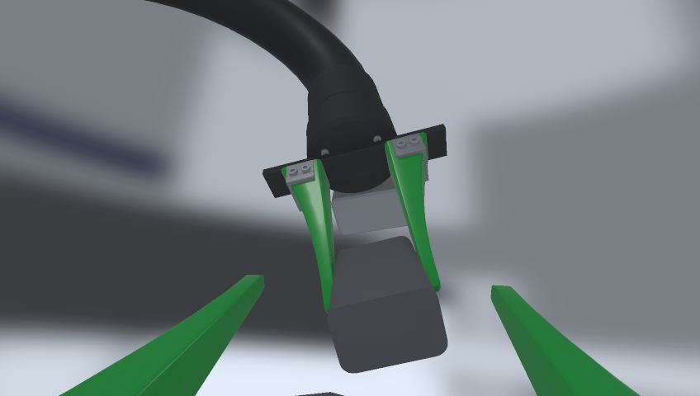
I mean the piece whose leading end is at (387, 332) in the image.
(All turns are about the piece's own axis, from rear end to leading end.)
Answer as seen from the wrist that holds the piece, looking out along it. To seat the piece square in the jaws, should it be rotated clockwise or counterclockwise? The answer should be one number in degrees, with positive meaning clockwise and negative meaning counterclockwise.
0
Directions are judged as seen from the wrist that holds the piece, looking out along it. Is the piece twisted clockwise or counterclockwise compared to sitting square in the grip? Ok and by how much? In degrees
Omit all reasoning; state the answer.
0°
